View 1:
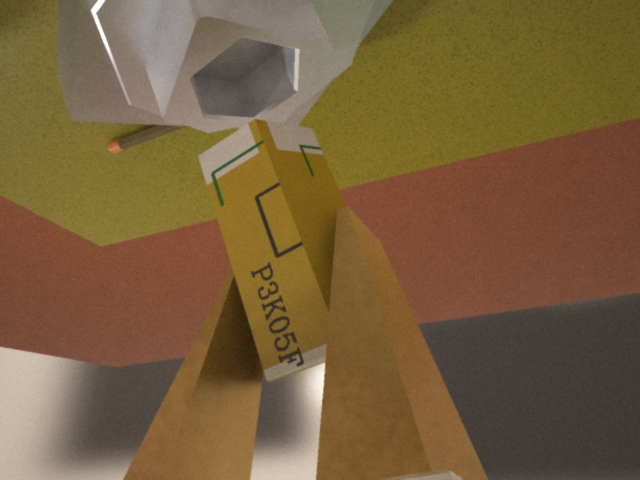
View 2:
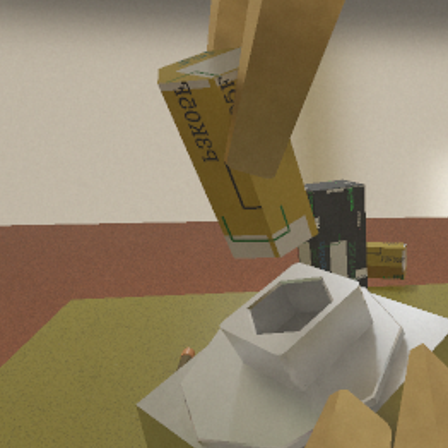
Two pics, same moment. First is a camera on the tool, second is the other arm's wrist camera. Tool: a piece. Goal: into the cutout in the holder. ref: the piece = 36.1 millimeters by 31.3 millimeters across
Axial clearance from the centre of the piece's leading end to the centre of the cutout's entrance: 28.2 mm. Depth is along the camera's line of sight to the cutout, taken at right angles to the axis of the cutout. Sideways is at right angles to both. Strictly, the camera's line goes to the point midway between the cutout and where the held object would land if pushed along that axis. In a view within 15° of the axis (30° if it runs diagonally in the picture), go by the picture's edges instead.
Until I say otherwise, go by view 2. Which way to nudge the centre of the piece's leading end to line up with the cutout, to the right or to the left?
left
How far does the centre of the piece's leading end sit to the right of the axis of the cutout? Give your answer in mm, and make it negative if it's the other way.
6.5
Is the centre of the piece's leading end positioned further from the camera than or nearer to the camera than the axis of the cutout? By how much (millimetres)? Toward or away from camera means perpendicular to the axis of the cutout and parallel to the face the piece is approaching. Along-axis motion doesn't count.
3.7 mm further
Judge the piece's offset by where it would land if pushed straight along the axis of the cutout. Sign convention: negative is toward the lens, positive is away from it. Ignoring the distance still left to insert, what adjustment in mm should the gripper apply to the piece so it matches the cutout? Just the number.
-3.7
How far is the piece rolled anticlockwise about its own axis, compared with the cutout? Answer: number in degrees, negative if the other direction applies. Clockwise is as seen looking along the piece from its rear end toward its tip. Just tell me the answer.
-3
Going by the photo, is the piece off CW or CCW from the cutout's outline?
It's off 3° CW.
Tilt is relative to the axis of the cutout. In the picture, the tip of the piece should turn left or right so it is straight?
right
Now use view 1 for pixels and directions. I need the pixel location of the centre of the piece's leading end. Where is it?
(258, 161)
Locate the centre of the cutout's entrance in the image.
(249, 85)
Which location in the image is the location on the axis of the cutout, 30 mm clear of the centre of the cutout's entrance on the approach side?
(282, 165)
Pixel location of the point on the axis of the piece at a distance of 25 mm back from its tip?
(286, 237)
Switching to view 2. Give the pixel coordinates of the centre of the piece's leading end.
(273, 234)
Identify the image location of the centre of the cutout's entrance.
(289, 304)
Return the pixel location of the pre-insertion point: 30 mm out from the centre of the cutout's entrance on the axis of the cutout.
(257, 241)
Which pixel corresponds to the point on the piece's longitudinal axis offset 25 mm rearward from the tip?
(249, 169)
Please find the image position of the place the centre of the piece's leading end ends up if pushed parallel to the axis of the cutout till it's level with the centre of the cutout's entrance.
(301, 293)
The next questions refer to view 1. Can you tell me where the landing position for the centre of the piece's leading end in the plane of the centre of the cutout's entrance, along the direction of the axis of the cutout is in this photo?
(227, 83)
